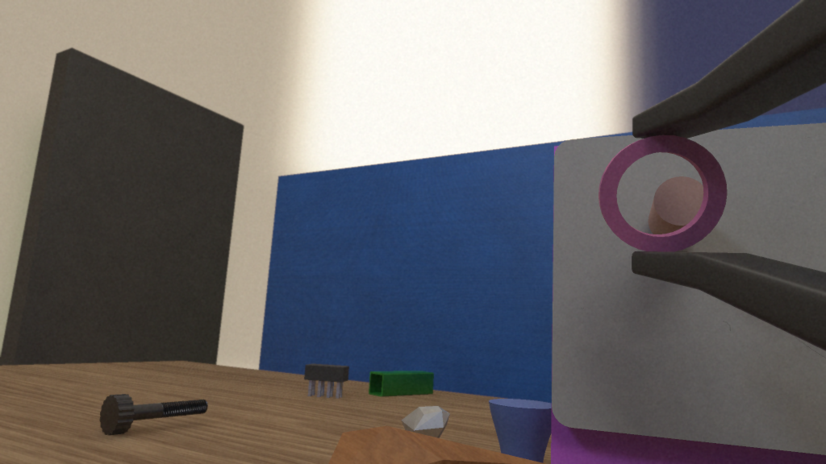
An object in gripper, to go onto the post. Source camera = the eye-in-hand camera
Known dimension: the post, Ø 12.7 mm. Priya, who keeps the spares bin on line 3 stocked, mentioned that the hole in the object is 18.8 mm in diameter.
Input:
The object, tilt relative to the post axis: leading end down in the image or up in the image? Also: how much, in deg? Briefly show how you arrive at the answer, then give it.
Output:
Leading end at [658, 193]
10 mm back along its center line: [666, 196]
If it were straight, that would be at [661, 182]
The difference has a component of 14.2 px down in the image
At about 4.59 px/mm, that's 14.2 / 4.59 = 3.1 mm
Its tail end leans asin(3.1 / 10) = 18° that way, so its leading end points up in the image
Answer: up, 18°

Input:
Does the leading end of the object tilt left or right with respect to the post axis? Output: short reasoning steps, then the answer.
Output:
Leading end at [658, 193]
10 mm back along its center line: [666, 196]
If it were straight, that would be at [661, 182]
The difference has a component of 3.7 px right
At about 5.18 px/mm, that's 3.7 / 5.18 = 0.7 mm
Its tail end leans asin(0.7 / 10) = 4° that way, so its leading end points left
Answer: left

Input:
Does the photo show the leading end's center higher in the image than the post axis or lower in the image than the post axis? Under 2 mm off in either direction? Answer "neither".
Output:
neither
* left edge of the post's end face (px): [653, 202]
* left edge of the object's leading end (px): [598, 198]
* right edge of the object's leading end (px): [721, 188]
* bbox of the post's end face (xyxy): [653, 176, 709, 225]
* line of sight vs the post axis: 15°
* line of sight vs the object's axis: 10°
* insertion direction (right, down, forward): [0.33, 0.18, 0.93]
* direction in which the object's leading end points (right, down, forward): [0.25, -0.12, 0.96]
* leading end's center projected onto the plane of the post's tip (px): [654, 208]
